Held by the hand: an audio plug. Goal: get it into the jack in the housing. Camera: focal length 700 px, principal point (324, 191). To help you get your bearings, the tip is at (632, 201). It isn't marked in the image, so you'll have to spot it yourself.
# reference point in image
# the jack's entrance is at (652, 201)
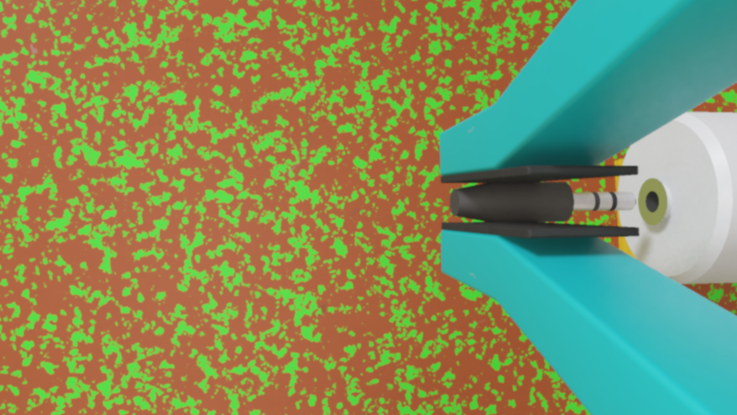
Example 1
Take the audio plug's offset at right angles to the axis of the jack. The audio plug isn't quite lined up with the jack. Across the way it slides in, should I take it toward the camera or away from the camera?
away

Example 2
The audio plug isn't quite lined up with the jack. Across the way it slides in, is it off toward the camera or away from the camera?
toward
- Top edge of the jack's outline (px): (652, 190)
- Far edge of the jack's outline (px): (645, 201)
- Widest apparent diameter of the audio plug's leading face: 13 px
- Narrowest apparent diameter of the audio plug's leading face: 8 px
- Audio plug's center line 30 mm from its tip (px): (481, 202)
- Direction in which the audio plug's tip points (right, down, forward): [0.99, -0.01, 0.17]
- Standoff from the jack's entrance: 5 mm
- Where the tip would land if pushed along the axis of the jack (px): (658, 200)
